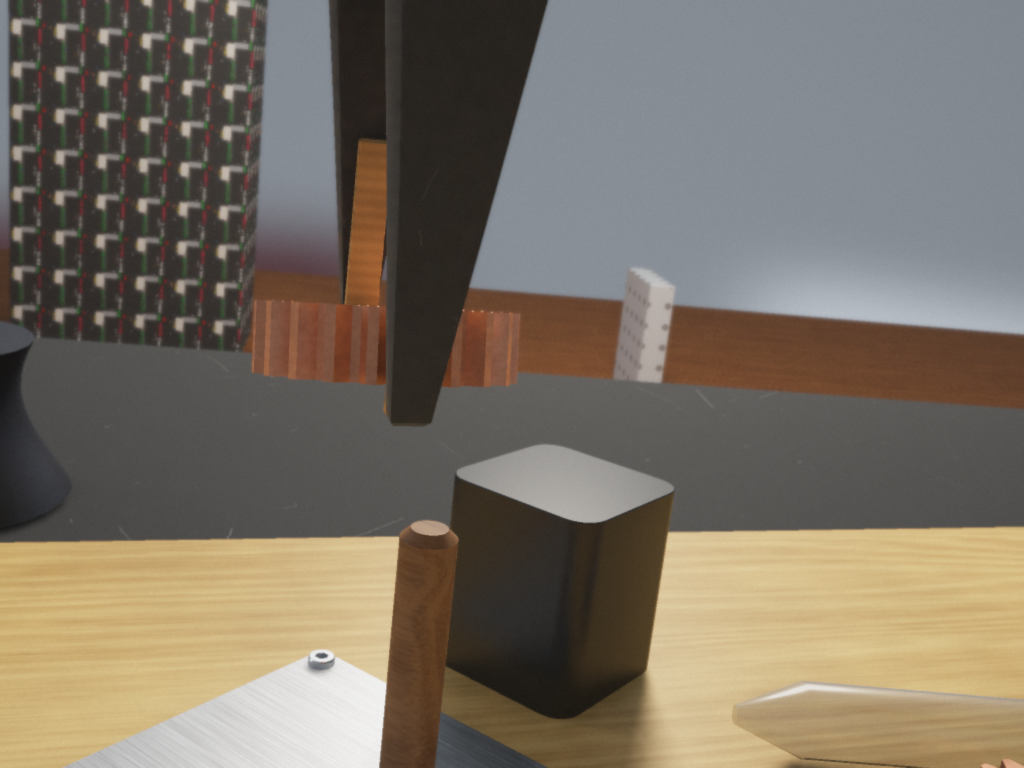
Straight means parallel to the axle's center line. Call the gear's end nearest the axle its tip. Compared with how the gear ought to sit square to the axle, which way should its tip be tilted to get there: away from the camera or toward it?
Away from the camera
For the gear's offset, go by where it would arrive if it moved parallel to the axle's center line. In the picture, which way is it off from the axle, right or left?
left
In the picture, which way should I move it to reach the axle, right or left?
right
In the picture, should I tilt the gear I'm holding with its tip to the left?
Yes
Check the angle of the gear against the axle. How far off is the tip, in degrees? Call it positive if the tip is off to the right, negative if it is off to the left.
+2°
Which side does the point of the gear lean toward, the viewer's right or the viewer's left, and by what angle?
The viewer's right, 2°
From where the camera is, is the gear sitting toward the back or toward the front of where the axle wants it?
front
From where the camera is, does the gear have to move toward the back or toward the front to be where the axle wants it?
back
